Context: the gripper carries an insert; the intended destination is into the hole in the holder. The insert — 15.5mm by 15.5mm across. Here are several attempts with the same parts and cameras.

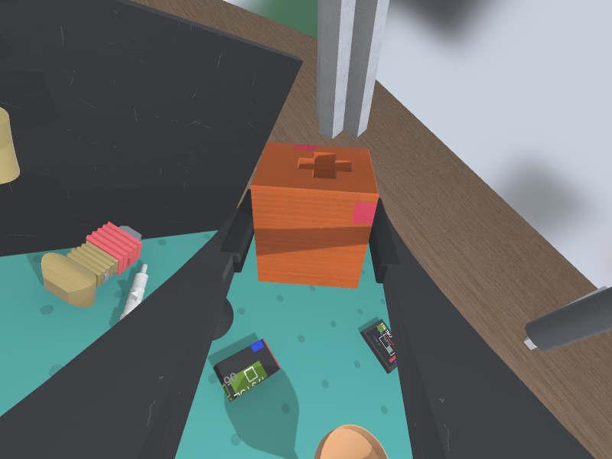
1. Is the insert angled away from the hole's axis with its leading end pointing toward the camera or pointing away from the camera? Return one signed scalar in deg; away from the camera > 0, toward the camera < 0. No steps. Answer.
+16.5
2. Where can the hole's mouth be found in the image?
(324, 164)
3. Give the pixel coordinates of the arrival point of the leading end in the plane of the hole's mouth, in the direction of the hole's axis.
(336, 165)

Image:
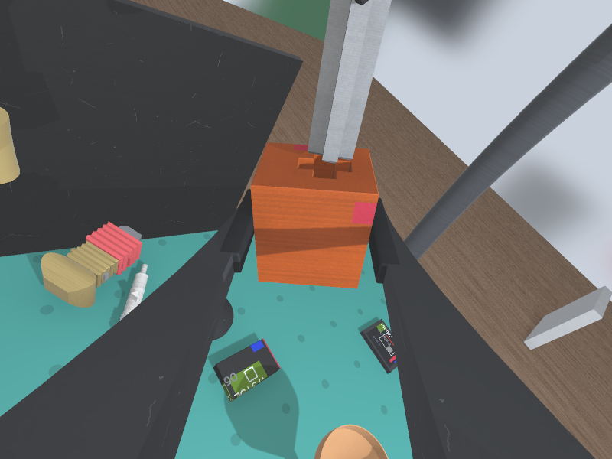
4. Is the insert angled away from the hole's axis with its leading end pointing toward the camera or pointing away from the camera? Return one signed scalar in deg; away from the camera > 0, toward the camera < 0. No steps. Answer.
-4.8
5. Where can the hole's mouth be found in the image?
(324, 164)
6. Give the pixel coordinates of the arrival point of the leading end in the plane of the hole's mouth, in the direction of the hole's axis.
(329, 159)

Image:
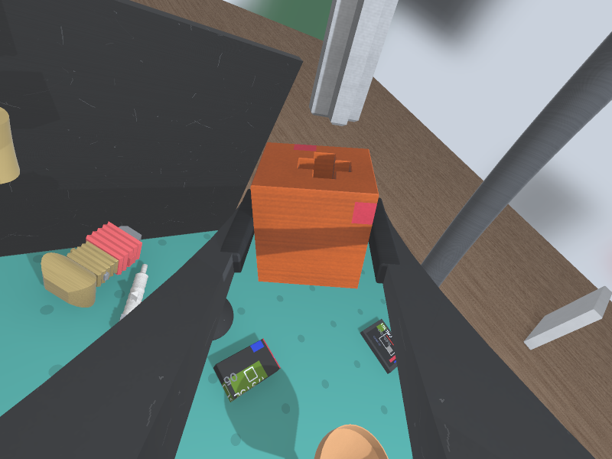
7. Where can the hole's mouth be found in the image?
(324, 164)
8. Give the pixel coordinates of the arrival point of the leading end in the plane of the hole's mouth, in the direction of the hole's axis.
(328, 160)

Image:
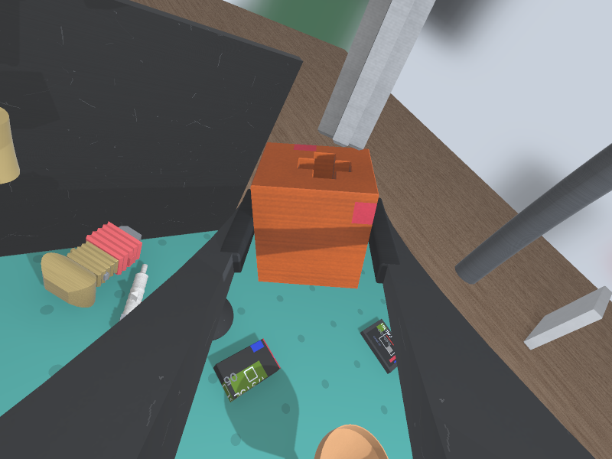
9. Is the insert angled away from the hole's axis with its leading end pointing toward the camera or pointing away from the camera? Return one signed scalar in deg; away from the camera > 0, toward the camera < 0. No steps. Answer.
-12.5
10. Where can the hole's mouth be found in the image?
(324, 164)
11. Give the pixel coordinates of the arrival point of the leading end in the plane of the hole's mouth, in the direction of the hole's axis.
(336, 166)

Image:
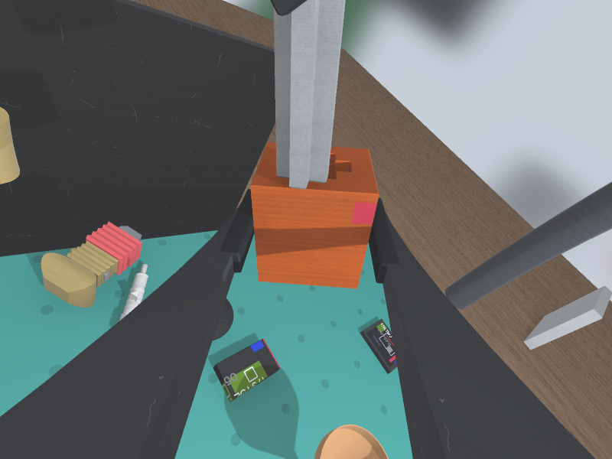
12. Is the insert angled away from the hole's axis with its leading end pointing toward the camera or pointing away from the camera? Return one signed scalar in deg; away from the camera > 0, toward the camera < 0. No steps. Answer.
-1.6
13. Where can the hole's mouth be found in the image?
(324, 164)
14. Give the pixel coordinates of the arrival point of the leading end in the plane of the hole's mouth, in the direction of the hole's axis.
(302, 178)

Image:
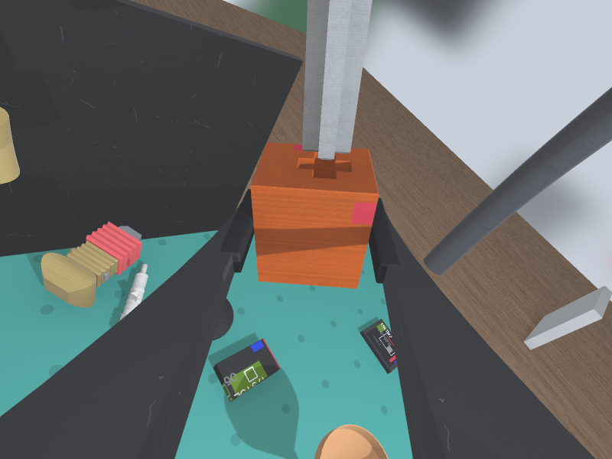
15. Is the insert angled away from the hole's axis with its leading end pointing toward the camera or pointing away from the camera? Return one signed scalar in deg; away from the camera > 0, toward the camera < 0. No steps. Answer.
0.0
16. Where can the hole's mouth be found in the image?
(324, 164)
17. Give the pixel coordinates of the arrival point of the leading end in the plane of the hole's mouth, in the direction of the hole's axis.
(324, 164)
